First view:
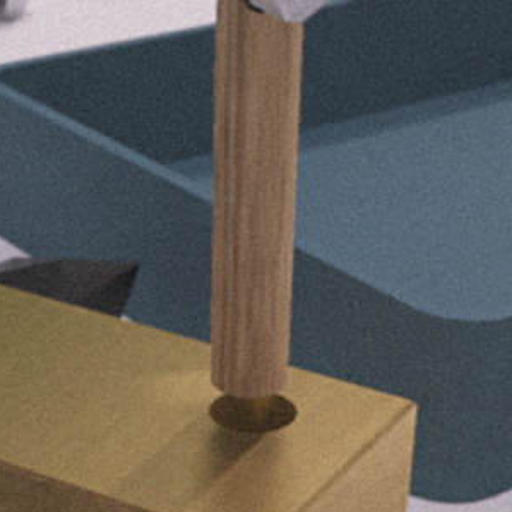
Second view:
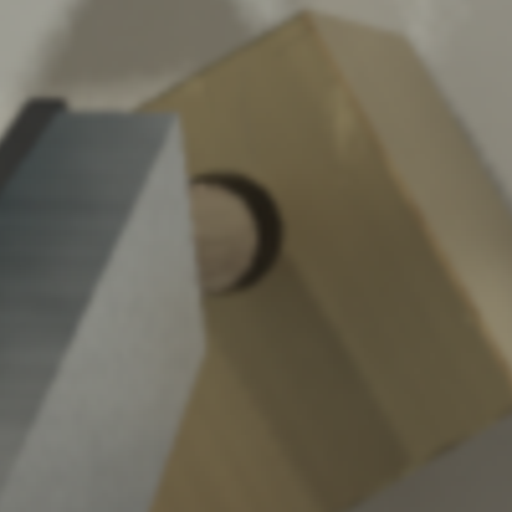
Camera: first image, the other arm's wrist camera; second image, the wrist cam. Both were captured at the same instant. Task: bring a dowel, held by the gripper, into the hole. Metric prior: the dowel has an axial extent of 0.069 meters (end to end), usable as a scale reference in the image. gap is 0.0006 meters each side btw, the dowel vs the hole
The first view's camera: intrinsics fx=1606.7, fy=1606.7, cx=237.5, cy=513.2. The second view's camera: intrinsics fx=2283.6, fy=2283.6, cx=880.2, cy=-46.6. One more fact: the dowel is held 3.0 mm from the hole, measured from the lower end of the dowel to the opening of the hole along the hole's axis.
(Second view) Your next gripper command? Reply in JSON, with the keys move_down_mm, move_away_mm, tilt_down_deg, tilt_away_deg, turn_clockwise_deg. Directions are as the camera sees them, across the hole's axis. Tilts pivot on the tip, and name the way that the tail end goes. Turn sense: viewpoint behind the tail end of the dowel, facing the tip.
{"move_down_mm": -0.3, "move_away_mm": -0.4, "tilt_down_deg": 0, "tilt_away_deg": 0, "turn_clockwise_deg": 0}
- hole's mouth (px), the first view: (253, 411)
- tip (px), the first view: (248, 379)
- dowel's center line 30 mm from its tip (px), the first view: (258, 38)
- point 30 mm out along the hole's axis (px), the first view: (263, 77)
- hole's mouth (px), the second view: (220, 233)
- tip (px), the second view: (200, 240)
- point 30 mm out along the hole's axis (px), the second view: (50, 252)
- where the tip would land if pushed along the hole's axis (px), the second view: (214, 238)
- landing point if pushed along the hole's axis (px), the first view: (248, 410)
